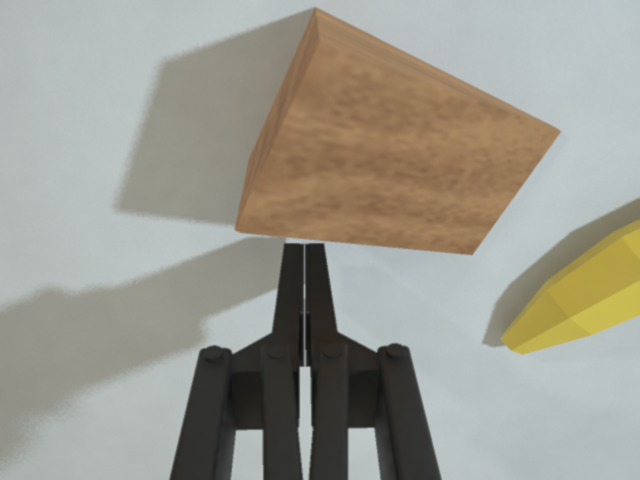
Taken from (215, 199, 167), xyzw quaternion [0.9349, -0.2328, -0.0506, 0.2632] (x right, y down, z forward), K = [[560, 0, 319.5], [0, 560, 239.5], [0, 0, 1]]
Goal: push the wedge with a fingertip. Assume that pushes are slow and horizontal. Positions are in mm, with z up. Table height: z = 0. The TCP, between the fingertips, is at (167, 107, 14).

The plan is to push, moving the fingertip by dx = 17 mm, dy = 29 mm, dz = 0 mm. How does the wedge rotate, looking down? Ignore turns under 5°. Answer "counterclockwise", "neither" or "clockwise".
clockwise

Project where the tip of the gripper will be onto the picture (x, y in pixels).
(307, 176)
